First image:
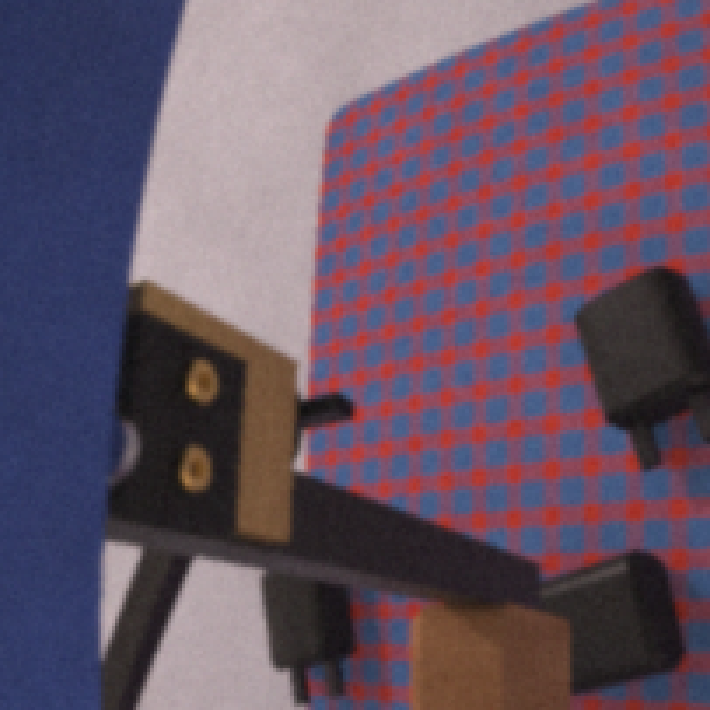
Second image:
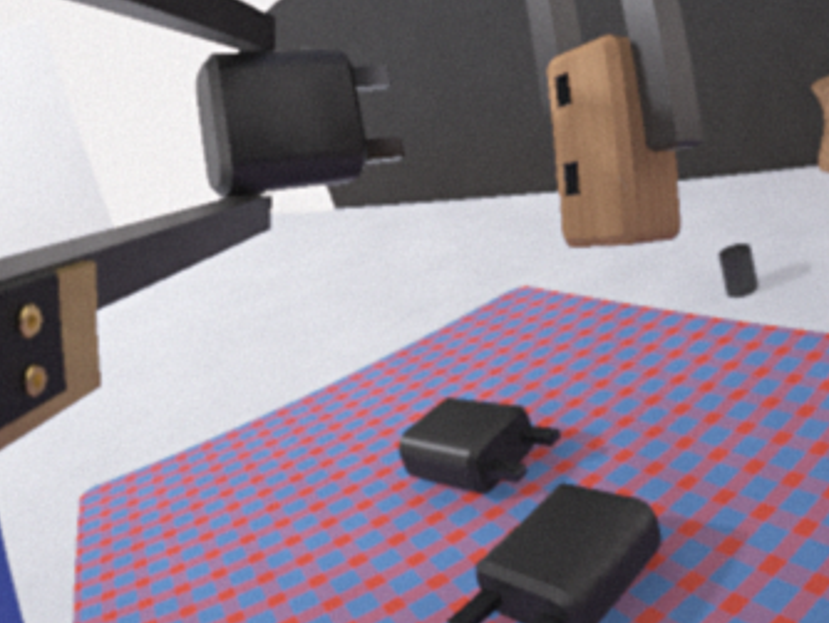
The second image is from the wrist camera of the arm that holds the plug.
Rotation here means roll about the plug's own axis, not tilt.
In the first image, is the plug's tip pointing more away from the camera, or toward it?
toward

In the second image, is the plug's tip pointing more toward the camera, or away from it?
away

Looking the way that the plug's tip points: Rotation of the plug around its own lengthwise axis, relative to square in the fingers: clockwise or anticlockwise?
anticlockwise

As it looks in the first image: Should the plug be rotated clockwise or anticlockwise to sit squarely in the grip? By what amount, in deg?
15 degrees anticlockwise

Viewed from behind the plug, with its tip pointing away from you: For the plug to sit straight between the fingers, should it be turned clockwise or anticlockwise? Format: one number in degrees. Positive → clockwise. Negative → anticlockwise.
15

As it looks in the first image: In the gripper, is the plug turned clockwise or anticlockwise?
clockwise
